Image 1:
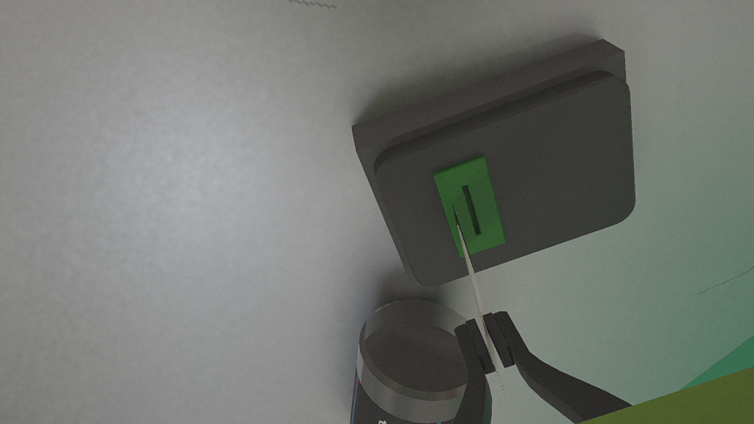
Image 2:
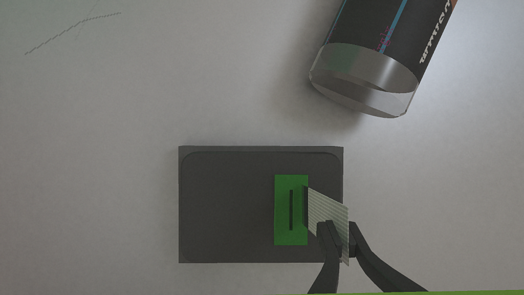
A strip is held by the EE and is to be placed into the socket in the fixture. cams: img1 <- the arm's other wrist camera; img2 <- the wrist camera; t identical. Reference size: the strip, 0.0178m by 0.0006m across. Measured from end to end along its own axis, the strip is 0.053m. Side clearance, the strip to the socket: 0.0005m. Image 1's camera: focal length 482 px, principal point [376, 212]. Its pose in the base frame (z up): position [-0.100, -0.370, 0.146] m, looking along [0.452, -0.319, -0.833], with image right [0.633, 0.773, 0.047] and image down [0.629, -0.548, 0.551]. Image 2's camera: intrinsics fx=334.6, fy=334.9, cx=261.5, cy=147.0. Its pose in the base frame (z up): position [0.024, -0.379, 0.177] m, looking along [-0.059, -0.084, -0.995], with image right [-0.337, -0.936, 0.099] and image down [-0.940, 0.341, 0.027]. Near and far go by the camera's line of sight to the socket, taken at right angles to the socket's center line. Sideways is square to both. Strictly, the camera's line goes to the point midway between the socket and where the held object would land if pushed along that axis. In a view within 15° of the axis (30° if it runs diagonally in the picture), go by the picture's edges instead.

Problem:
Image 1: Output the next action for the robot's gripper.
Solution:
Swing the strip's back end 7 degrees right, pivoting on its leading end. Move the strip 5.3 mm right and 2.5 mm towards the camera. Then slide it straight in.
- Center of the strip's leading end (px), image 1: [460, 227]
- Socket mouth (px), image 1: [472, 211]
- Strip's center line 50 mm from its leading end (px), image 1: [494, 364]
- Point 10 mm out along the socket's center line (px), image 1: [482, 229]
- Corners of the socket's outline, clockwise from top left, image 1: [462, 187], [467, 185], [481, 233], [476, 235]
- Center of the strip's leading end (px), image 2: [302, 204]
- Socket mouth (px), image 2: [291, 210]
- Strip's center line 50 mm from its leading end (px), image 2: [344, 234]
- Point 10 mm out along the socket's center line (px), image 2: [293, 215]
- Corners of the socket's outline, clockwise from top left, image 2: [289, 190], [292, 190], [292, 230], [289, 230]
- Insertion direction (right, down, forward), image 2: [-0.02, -0.03, 1.00]
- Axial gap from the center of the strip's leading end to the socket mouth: 1.5 mm
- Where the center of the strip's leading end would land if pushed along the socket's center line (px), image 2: [301, 203]
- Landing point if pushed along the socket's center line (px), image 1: [459, 224]
